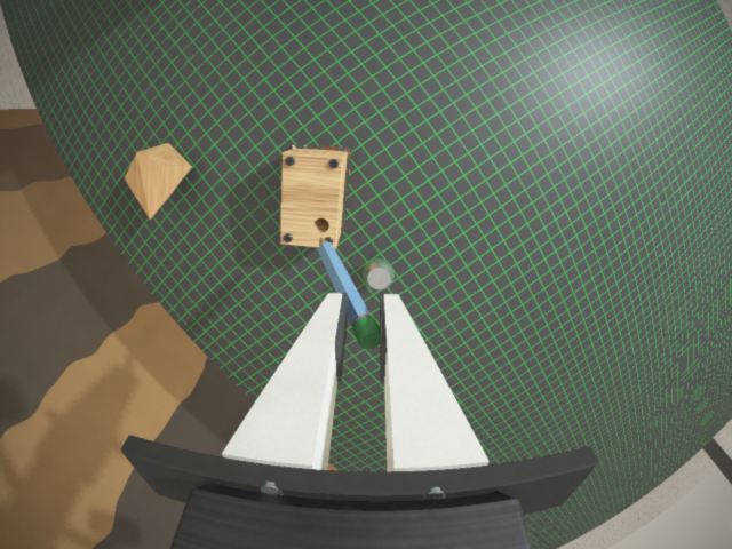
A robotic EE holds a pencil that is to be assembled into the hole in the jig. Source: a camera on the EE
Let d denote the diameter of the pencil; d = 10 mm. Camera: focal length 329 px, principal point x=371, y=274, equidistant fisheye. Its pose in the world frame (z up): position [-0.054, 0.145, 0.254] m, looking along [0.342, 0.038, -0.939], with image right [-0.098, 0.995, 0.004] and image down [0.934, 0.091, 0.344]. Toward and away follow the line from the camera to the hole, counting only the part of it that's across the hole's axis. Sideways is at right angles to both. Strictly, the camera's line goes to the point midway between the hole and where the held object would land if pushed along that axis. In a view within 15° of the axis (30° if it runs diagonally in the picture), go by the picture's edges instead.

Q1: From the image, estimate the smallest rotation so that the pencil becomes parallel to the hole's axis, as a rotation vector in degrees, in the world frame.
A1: [19, -2, -2]

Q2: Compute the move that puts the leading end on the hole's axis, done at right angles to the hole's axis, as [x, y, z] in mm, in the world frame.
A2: [-2.5, -2.1, 0.2]

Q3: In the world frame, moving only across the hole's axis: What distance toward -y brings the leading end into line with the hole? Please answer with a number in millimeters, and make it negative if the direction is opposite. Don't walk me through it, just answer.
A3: 2

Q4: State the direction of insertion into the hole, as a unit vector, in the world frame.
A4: [-0.10, 0.00, -1.00]

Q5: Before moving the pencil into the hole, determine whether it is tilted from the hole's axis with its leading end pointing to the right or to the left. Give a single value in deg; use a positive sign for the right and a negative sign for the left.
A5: -19

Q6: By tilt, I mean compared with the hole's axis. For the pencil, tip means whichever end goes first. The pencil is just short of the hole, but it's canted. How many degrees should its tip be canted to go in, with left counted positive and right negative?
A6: -19°
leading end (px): x=320, y=237
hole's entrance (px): x=321, y=225
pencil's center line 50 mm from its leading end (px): x=339, y=275
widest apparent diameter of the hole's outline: 16 px
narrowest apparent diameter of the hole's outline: 15 px
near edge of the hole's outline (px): x=324, y=218
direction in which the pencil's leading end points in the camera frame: [-0.32, -0.47, 0.82]
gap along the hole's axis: 17 mm
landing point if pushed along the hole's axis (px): x=324, y=229
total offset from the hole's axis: 3 mm
